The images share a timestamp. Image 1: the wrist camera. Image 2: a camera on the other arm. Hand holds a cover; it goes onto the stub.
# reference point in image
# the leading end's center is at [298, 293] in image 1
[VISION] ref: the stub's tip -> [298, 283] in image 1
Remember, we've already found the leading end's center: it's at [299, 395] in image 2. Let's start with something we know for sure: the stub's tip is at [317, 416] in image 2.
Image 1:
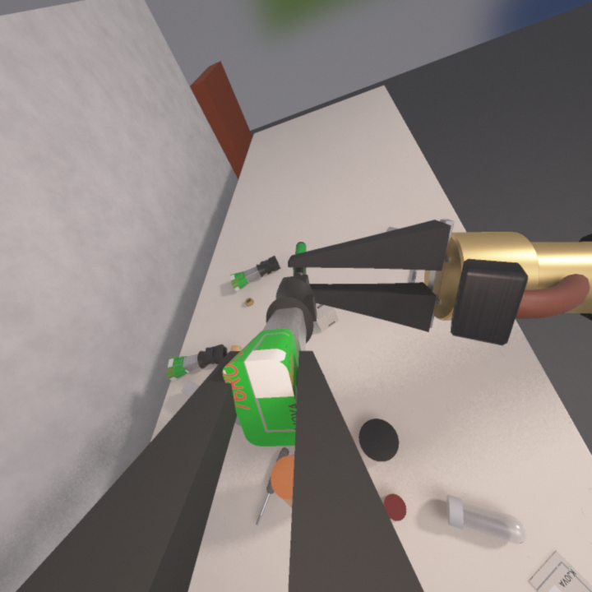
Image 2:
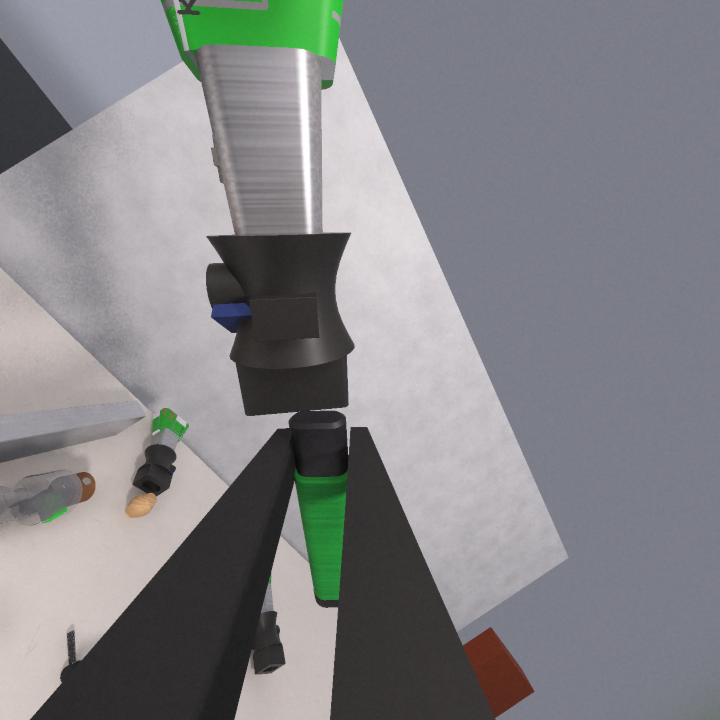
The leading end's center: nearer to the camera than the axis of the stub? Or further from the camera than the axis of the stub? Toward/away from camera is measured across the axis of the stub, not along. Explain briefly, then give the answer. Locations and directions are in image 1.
Image 1: leading end at [298, 293], stub at [298, 283]
Image 2: leading end at [299, 395], stub at [317, 416]
Let g be the gap along the axis, d the offset away from image 1's camera, and s the offset to the right in image 1
s ≈ 0.1 mm
In image 1 it looks 7.3 mm out along the axis: 0.36 g + 0.93 d = 7.3
In image 2 it looks 7.0 mm out along the axis: 0.8 g + 0.17 d - 0.58 s = 7.0
Solving: g = 7.8 mm, d = 4.8 mm
=> further

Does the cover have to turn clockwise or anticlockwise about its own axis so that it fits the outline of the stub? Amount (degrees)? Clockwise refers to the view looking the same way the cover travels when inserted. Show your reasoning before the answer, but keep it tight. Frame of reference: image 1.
Across its leading end, its midline runs from [285, 295] to [311, 292]
Matched to the stub, that would run from [285, 293] to [311, 293]
So it's rolled about 9° anticlockwise
=> 9 deg clockwise

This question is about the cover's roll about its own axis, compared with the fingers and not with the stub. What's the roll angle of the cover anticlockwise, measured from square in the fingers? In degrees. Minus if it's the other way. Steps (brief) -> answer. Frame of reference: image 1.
Across its leading end, its midline runs from [285, 295] to [311, 292]
Square in the fingers, that would run from [285, 293] to [311, 293]
So it's rolled about 9° anticlockwise
=> +9

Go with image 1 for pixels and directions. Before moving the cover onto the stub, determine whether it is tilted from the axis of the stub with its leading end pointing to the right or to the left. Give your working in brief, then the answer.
Leading end at [298, 293]
50 mm back along its center line: [288, 327]
If it were straight, that would be at [296, 327]
The difference has a component of 7.7 px to the left
At about 1.74 px/mm, that's 7.7 / 1.74 = 4.4 mm
Its rear end leans asin(4.4 / 50) = 5° that way, so its leading end points to the right
=> right

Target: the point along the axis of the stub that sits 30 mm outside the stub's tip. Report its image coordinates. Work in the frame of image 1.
[297, 300]

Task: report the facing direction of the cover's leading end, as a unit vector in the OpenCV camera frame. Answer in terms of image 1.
[0.12, -0.41, 0.91]

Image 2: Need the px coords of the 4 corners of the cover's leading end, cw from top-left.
[255, 385], [343, 378], [349, 407], [244, 417]

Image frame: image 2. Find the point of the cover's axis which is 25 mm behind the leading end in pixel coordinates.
[290, 315]

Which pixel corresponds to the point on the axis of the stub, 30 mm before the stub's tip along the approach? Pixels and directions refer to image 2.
[306, 327]

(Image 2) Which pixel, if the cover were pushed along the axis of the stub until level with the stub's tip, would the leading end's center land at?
[302, 416]

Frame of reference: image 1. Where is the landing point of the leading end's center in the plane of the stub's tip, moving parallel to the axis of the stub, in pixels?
[298, 289]

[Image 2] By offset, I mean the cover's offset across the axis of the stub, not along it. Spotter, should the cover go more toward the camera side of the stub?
Yes

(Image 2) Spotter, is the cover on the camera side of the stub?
No
